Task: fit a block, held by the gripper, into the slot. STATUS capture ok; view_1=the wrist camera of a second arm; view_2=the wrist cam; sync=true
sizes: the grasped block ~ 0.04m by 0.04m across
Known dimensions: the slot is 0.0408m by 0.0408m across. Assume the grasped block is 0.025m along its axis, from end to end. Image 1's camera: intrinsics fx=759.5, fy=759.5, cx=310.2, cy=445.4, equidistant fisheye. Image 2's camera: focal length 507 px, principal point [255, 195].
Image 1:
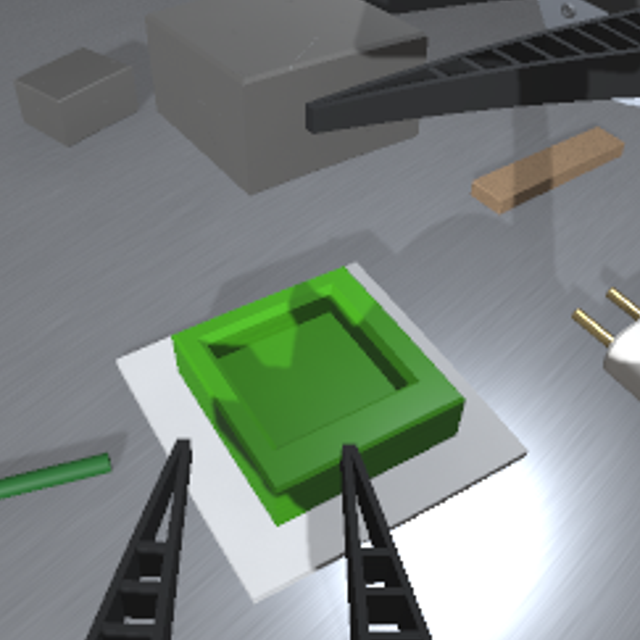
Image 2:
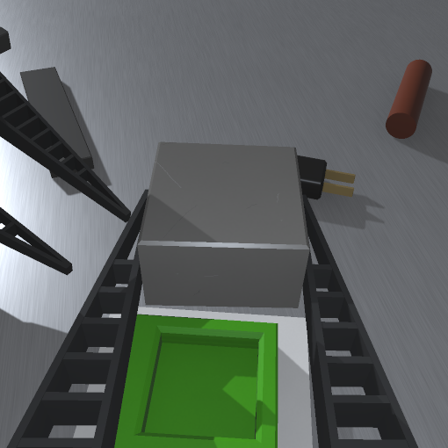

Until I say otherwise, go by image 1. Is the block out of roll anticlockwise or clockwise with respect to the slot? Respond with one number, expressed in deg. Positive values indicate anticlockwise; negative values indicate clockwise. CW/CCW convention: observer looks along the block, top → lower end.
3
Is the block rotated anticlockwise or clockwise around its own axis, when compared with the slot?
Anticlockwise
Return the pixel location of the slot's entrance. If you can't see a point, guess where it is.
[306, 359]
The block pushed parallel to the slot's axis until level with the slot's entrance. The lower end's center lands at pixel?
[288, 348]
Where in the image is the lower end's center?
[283, 123]
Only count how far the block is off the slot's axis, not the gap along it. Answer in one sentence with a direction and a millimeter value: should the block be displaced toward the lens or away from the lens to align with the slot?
It should be displaced 3.9 mm toward the lens.
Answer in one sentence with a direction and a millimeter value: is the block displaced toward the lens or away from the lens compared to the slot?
It is displaced 3.9 mm away from the lens.
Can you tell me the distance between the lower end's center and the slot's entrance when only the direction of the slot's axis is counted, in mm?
71.3
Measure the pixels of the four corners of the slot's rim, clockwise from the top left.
[206, 340], [330, 289], [410, 379], [276, 442]
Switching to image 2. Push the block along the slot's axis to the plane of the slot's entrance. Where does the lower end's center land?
[220, 374]
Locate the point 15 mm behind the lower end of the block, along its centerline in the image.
[225, 214]
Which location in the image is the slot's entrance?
[204, 379]
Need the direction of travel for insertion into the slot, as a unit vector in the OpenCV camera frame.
[-0.06, 0.74, 0.67]
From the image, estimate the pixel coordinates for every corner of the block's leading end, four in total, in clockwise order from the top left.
[165, 204], [285, 208], [294, 307], [149, 304]
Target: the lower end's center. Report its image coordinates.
[224, 251]
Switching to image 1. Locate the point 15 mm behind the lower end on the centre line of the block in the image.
[282, 60]
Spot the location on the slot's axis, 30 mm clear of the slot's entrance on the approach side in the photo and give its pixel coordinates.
[306, 277]
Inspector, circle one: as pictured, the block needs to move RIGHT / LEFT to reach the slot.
Right
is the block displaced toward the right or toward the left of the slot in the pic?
toward the left
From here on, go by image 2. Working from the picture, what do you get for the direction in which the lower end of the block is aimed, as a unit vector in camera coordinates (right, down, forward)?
[-0.06, 0.74, 0.67]
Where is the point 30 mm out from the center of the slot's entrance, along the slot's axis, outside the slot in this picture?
[204, 335]
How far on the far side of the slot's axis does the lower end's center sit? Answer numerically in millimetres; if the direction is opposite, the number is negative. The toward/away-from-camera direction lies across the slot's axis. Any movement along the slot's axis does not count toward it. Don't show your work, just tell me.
1.7
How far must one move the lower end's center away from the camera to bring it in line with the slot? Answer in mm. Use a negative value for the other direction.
-1.7
